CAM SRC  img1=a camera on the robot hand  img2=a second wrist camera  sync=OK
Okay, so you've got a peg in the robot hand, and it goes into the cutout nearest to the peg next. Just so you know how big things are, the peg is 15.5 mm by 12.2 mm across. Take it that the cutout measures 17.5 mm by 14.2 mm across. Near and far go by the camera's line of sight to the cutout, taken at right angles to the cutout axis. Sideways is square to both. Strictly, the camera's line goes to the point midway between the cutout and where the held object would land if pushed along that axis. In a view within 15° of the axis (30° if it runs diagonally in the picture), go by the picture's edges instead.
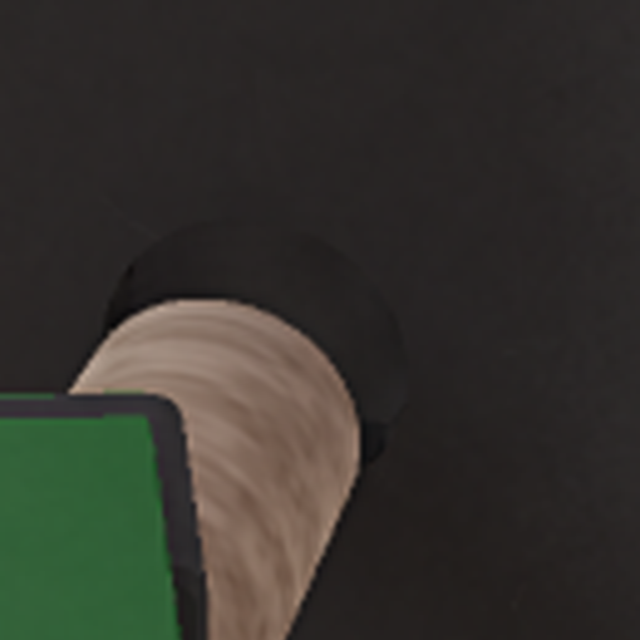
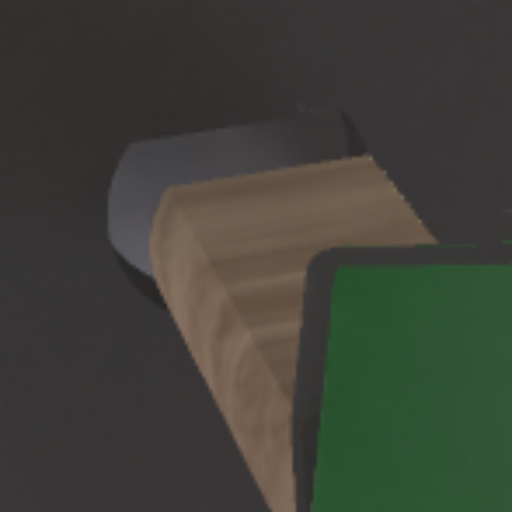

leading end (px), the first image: (217, 430)
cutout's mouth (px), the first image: (252, 363)
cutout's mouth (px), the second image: (242, 203)
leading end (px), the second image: (274, 235)
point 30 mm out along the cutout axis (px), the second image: (387, 436)
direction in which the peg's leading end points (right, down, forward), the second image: [-0.36, -0.44, 0.82]
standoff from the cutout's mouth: 6.7 mm
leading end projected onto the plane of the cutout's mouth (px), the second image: (246, 191)
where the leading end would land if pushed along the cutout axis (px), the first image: (247, 376)
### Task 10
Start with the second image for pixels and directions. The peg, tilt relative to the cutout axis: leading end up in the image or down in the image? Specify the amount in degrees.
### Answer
0°
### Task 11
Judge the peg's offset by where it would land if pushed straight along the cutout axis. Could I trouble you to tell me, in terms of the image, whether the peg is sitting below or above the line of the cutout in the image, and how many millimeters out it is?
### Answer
Above, 0.8 mm
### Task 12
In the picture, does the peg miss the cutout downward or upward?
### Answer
It misses upward in the picture.
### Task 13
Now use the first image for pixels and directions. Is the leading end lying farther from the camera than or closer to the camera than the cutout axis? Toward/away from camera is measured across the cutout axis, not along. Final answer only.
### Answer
farther
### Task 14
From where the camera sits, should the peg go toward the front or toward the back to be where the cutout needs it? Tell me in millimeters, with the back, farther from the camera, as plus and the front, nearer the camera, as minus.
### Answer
-0.9 mm
